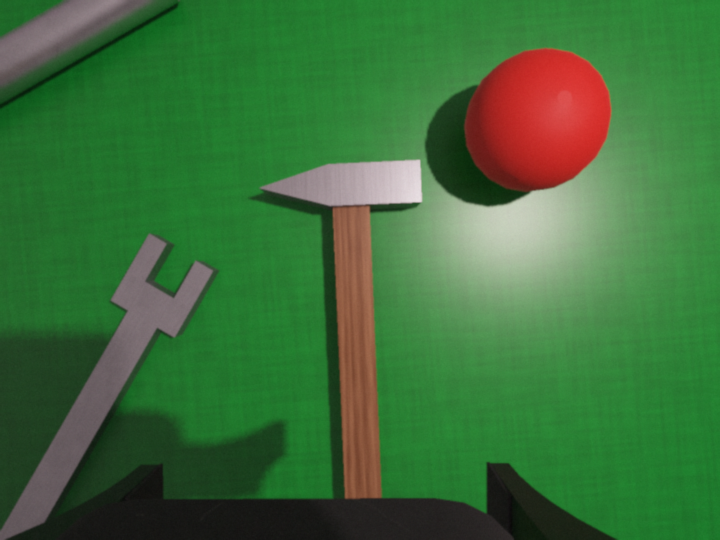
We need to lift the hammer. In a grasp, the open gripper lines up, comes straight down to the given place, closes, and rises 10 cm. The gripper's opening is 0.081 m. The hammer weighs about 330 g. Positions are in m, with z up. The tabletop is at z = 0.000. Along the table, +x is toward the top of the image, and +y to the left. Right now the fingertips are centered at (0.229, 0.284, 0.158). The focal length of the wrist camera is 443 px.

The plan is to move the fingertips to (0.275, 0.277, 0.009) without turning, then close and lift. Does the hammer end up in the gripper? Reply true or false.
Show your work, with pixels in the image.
Open fingertips: (289, 285) and (427, 284)
Their height above the table: 0.009 m
Way in: clear.
The fingers overlap it by 0.008 m from their tips.
Width at the pads: 0.021 m
Once gripped, the pads press on it head-on.
Weight: about 330 g
Center of mass: (356, 208), 0.044 m horizontally from the middle of where it's gripped
The pads can hold that.
Answer: true
